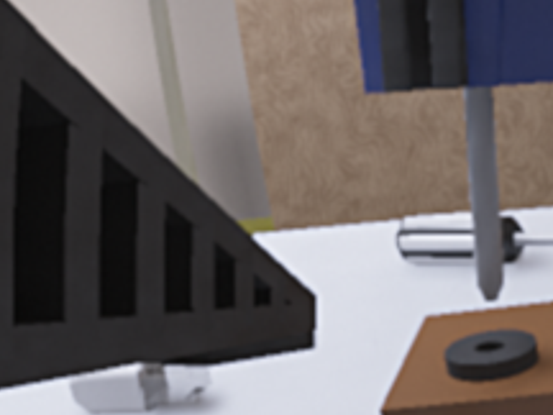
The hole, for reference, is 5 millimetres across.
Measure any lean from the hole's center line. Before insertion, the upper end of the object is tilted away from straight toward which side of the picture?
Right
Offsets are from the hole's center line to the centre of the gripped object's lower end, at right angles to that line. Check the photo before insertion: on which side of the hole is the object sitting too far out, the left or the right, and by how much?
The right, 1.4 mm
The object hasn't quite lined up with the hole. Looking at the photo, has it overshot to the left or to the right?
It has overshot to the right.
